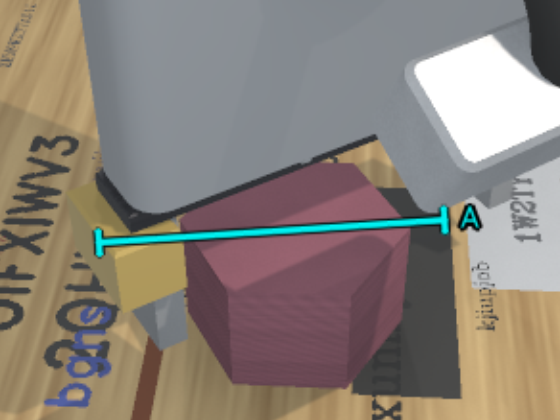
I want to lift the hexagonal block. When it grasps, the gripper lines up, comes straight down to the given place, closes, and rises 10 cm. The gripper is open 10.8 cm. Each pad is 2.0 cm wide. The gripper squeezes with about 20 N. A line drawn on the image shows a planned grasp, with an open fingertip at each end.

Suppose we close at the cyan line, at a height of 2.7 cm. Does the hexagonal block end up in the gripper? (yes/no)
yes
